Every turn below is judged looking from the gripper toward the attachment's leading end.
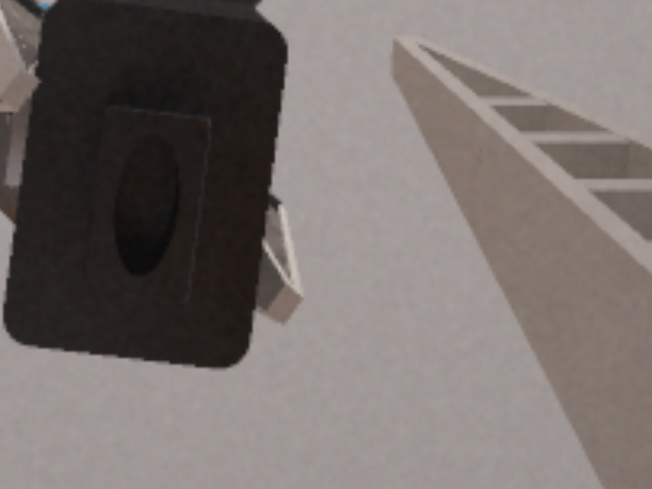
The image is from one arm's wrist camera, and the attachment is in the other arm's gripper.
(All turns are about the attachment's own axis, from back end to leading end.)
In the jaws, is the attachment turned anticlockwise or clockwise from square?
clockwise
